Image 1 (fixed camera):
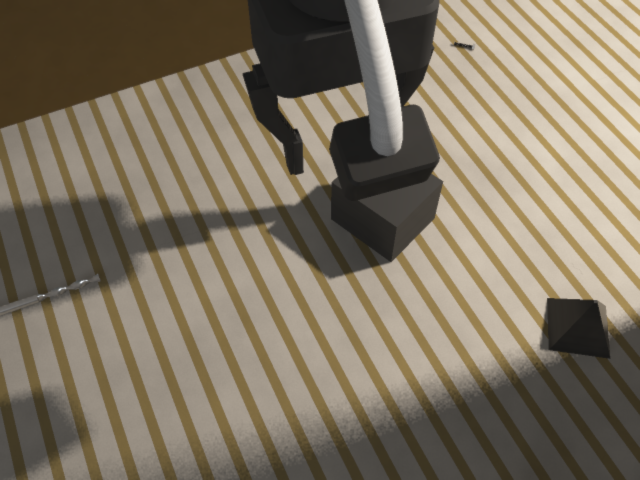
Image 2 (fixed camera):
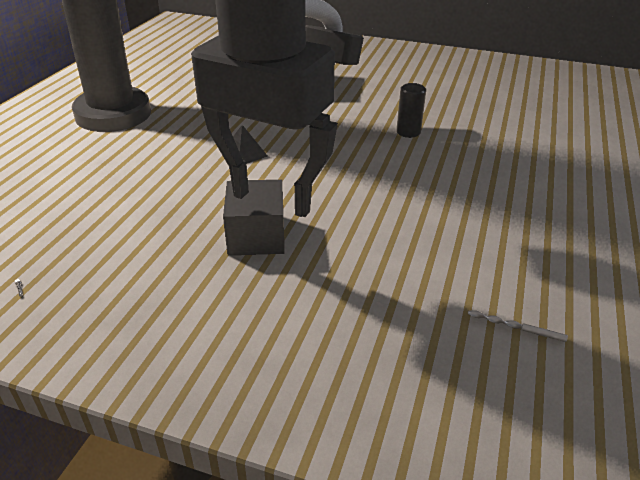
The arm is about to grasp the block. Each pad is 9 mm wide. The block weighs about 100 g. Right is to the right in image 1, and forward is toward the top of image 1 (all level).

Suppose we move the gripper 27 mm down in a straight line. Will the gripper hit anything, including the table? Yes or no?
Yes
